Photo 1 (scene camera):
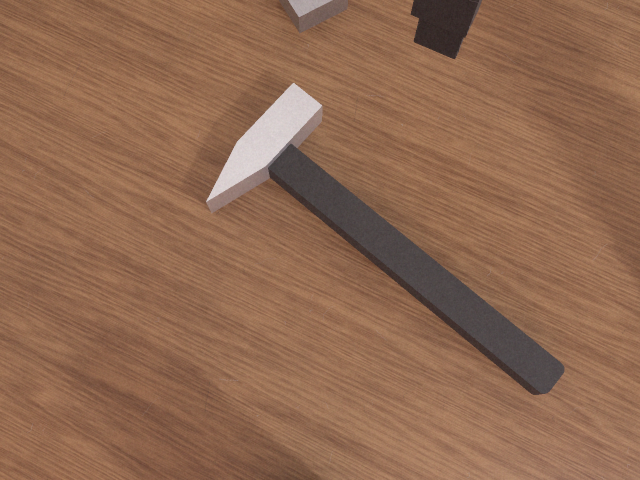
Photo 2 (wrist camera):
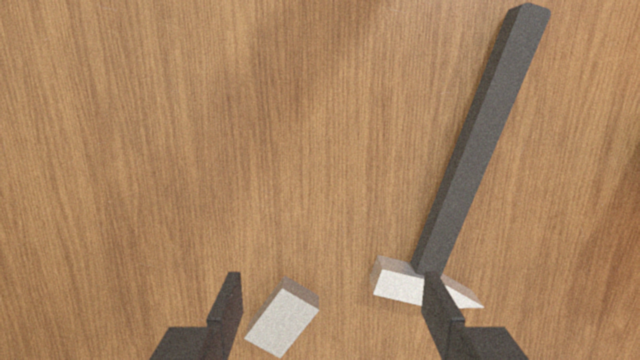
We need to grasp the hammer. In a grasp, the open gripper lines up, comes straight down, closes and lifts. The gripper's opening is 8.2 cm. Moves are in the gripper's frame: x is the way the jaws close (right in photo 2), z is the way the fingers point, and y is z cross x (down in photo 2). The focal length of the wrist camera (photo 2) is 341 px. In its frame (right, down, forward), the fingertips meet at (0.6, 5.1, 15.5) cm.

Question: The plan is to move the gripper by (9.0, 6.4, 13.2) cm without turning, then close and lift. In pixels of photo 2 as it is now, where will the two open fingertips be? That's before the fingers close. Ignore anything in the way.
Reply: (381, 265) and (474, 265)

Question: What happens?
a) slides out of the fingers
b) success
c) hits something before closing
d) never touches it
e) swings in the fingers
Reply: c

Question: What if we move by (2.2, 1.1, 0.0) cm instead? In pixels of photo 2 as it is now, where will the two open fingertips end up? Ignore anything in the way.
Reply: (291, 311) and (467, 311)

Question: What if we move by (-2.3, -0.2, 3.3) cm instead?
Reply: (213, 252) and (363, 252)

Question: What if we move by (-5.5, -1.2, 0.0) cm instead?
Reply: (117, 268) and (301, 268)

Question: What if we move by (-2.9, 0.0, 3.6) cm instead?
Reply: (204, 253) and (351, 253)
